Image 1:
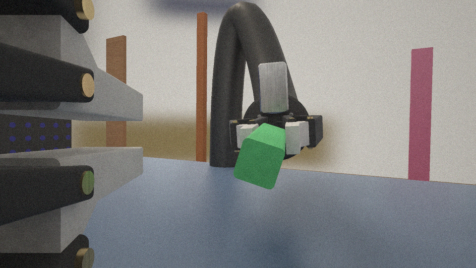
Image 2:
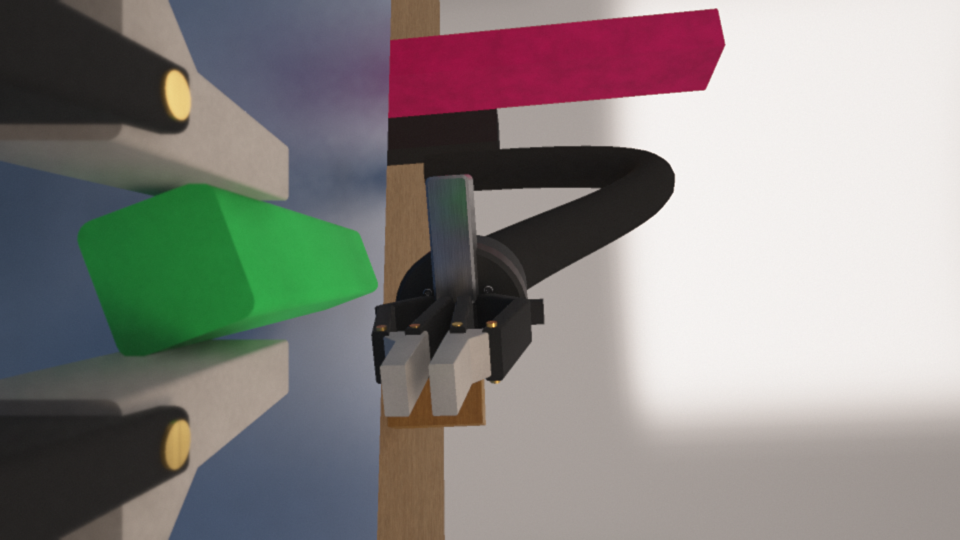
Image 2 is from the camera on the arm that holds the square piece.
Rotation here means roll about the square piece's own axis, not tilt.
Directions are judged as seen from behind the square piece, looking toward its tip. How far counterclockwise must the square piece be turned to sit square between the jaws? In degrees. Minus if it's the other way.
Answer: -20.6
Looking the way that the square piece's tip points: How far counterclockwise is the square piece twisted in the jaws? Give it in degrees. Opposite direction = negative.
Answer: 20.6
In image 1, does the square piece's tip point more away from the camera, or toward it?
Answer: toward
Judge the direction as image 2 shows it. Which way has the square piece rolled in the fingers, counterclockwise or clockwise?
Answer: counterclockwise
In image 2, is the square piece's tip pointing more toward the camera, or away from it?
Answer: away
